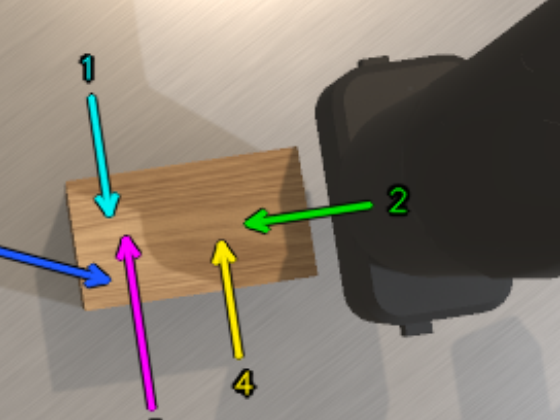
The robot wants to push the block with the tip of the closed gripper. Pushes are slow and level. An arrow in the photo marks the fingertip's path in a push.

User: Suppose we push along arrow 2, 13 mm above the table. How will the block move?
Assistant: It slides along with almost no turn.
